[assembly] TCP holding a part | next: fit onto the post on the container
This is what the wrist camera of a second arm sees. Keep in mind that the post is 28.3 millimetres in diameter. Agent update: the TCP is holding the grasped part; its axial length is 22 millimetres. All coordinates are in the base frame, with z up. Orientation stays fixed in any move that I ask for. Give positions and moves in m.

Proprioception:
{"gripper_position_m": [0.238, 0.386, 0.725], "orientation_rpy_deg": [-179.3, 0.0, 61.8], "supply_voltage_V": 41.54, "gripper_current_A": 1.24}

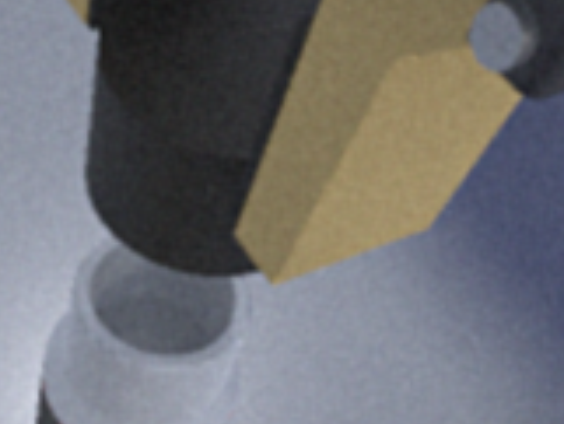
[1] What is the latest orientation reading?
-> [-179.3, 0.0, 61.8]

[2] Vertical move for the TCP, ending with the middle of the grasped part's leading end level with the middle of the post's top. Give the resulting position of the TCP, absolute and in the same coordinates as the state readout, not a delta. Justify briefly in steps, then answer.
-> Now at [0.238, 0.386, 0.725]
Move by [0.000, 0.000, -0.025]
x: 0.238 + 0.000 = 0.238
y: 0.386 + 0.000 = 0.386
z: 0.725 - 0.025 = 0.700
Answer: [0.238, 0.386, 0.700]

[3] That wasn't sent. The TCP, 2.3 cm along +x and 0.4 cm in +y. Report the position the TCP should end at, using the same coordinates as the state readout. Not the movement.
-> [0.261, 0.390, 0.725]
